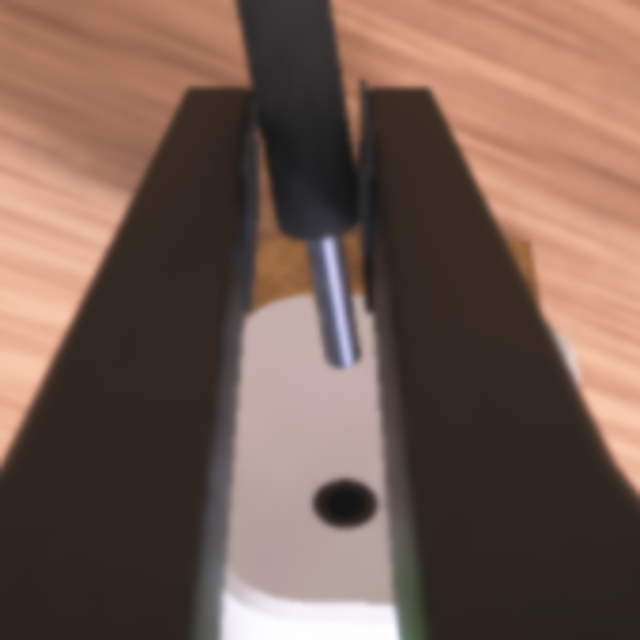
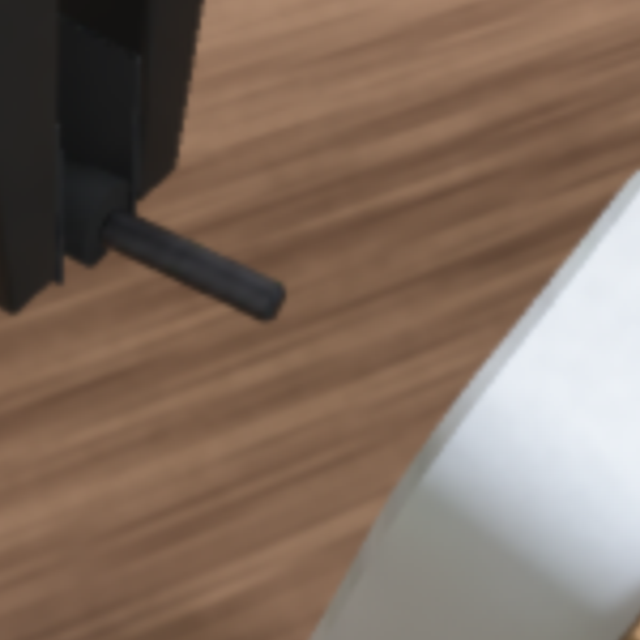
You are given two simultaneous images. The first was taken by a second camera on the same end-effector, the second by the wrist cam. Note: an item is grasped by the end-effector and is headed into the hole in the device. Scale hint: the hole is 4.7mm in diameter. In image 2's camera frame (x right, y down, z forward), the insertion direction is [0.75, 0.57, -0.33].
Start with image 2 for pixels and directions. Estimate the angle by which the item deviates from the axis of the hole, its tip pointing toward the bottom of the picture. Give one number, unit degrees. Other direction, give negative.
-10
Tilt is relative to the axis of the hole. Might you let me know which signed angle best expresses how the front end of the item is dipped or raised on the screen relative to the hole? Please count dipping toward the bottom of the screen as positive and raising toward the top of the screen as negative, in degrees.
-10°
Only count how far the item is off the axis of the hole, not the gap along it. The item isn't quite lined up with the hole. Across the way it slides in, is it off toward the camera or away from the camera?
away
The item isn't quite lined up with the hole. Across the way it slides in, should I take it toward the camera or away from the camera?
toward
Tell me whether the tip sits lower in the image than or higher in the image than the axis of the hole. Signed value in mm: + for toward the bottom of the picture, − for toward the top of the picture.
1.7
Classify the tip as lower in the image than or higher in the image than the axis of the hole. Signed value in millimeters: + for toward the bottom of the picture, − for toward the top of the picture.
1.7
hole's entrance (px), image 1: (345, 503)
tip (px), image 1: (344, 361)
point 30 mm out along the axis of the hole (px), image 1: (348, 300)
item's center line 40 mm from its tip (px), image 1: (285, 17)
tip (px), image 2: (278, 305)
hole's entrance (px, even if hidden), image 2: (463, 417)
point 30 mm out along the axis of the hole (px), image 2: (193, 220)
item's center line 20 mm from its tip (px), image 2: (88, 215)
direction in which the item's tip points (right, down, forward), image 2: [0.84, 0.42, -0.34]
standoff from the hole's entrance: 19.4 mm
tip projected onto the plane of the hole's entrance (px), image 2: (453, 433)
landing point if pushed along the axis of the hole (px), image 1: (342, 487)
